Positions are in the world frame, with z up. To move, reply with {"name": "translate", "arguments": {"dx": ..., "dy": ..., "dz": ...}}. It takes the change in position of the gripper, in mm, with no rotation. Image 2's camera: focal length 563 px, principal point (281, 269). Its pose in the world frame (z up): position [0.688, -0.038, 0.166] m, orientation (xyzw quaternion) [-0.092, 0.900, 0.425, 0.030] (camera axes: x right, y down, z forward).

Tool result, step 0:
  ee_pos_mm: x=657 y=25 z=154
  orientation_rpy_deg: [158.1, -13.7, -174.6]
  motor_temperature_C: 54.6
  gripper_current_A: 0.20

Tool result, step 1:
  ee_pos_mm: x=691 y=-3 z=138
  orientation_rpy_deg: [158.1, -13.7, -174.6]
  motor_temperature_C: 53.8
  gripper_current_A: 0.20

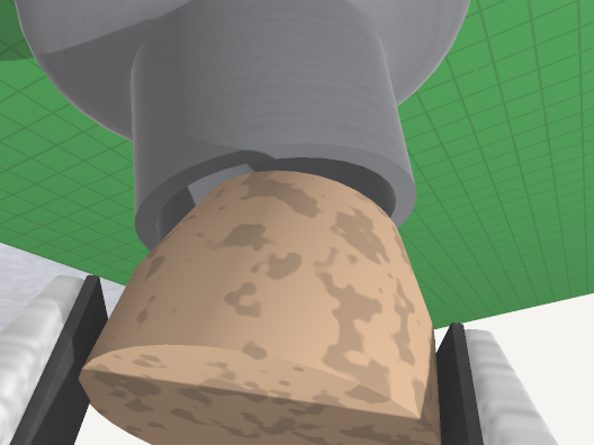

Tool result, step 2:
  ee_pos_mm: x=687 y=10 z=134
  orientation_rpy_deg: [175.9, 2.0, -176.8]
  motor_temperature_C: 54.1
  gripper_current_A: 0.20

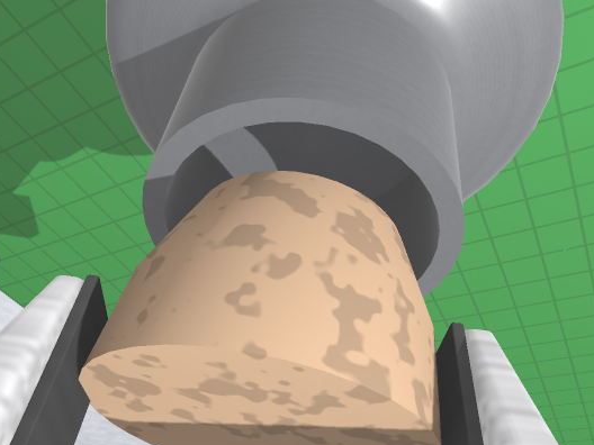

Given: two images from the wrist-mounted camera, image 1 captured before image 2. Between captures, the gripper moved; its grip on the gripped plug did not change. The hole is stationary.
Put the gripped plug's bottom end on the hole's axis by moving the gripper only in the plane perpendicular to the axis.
{"name": "translate", "arguments": {"dx": 0, "dy": 1, "dz": 0}}
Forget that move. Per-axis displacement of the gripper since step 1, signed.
x=-4 y=13 z=-4
